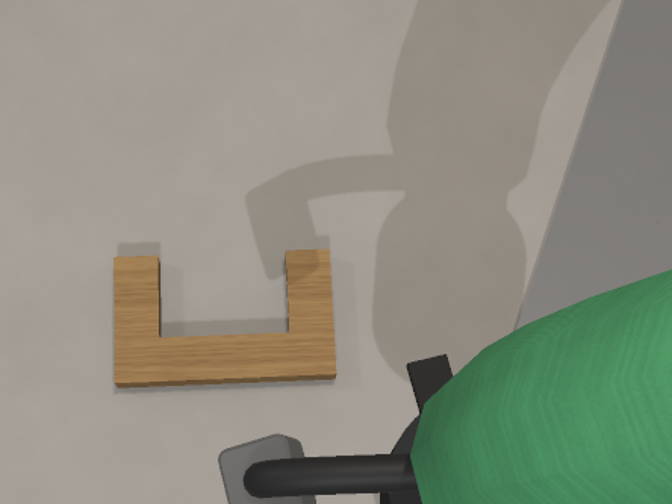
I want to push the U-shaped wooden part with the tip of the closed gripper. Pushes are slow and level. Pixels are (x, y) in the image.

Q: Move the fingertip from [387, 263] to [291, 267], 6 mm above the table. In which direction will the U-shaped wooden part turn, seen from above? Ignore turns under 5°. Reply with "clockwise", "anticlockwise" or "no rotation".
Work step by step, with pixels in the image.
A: In the image, it goes mostly left.
The center of mass is at [224, 331].
The push's line passes above the center of mass.
Pushing left, above the center of mass, turns it counterclockwise.
Answer: anticlockwise
